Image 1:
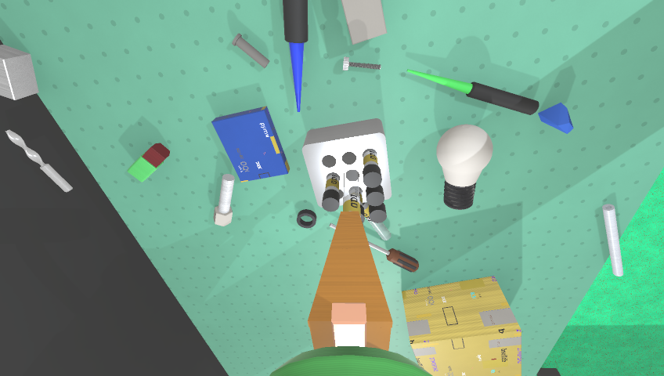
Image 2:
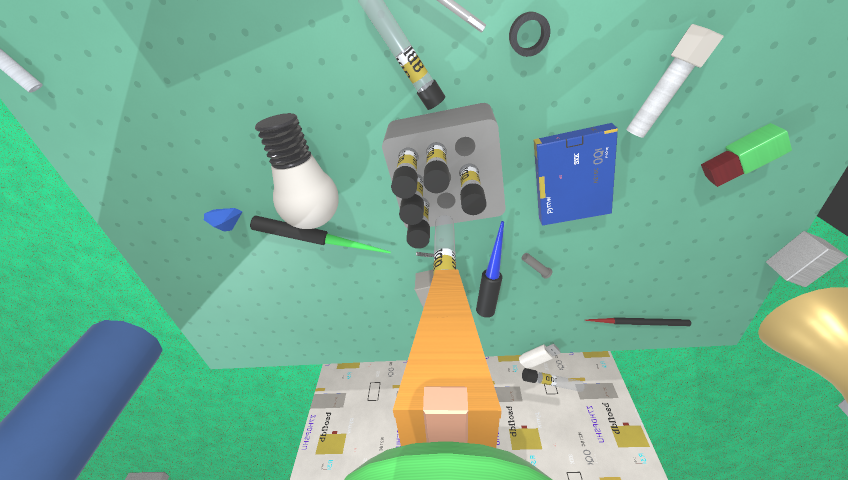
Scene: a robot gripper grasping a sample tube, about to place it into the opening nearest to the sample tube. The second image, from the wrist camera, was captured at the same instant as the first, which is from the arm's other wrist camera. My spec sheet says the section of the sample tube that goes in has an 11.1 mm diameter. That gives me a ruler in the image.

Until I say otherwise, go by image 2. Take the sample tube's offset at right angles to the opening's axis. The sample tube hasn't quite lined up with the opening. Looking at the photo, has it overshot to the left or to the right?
It has overshot to the left.
